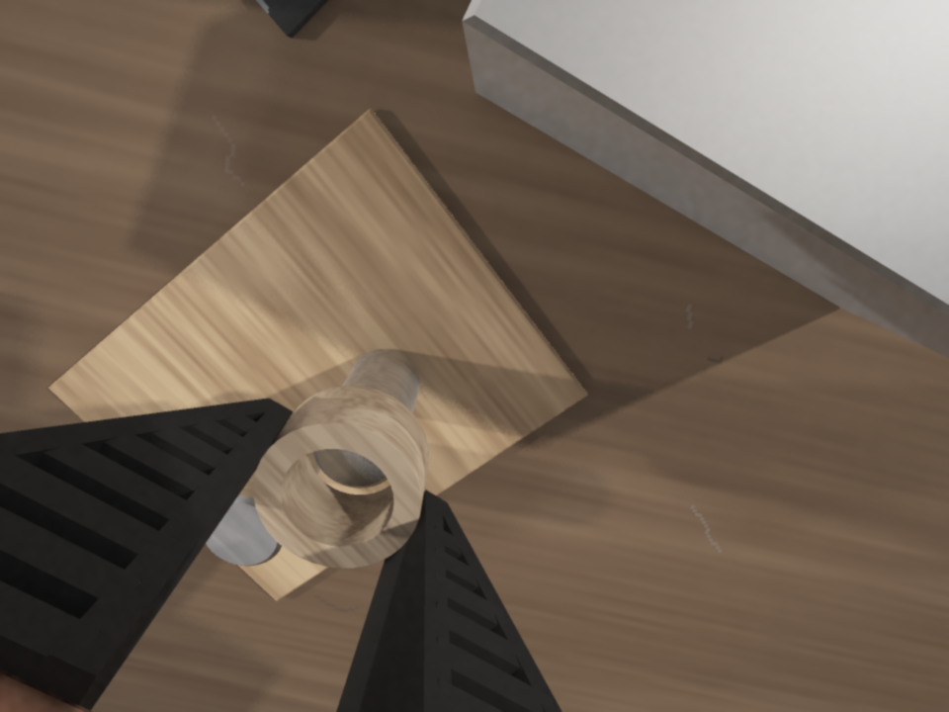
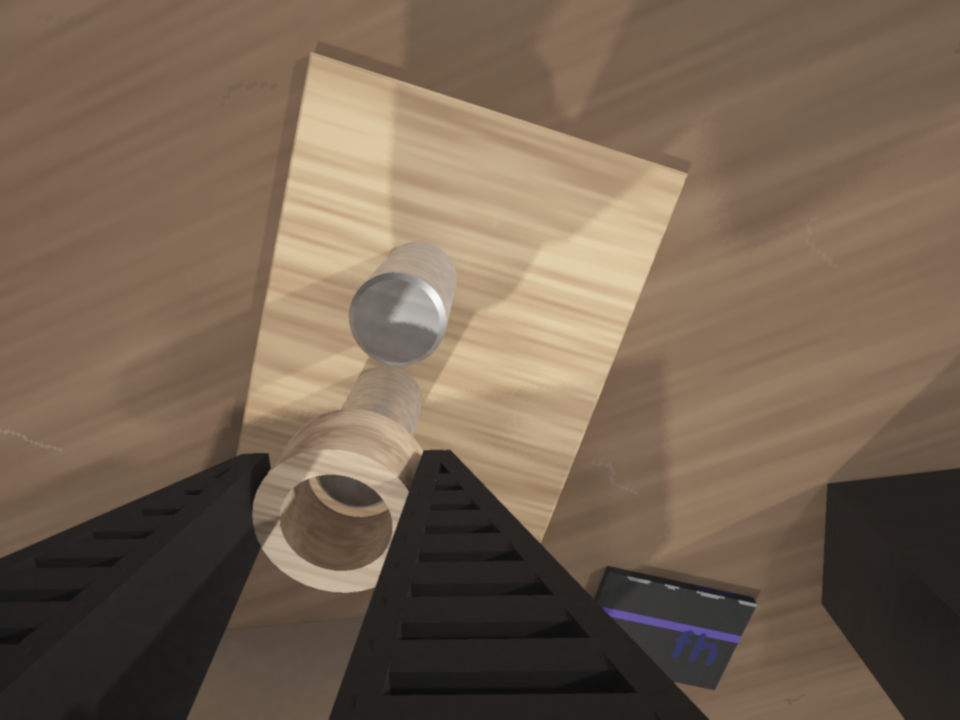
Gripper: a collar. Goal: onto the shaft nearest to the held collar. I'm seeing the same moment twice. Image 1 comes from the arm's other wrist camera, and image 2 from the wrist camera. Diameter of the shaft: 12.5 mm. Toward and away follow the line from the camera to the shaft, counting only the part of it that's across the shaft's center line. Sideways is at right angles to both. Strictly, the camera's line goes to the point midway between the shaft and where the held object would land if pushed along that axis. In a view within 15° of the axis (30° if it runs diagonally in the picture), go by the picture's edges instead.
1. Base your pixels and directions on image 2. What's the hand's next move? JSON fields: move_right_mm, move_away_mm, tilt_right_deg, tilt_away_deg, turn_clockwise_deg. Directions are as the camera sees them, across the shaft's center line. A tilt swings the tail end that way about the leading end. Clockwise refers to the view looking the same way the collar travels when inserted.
{"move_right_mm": -0.1, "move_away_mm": -0.2, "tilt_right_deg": 0, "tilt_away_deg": 0, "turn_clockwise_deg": 0}
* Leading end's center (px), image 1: x=356, y=452
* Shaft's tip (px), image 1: x=355, y=452
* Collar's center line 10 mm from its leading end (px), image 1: x=340, y=491
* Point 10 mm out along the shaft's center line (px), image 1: x=339, y=491
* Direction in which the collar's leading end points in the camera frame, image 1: [0.01, -0.34, 0.94]
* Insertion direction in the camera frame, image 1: [0.02, -0.34, 0.94]
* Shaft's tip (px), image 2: x=357, y=472
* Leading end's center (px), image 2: x=356, y=474
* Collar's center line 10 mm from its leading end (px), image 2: x=339, y=516
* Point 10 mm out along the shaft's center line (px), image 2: x=340, y=513
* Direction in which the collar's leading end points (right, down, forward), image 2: [0.02, -0.34, 0.94]
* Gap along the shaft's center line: 0.2 mm
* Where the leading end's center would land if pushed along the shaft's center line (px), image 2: x=356, y=473
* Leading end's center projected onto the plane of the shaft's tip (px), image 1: x=356, y=451
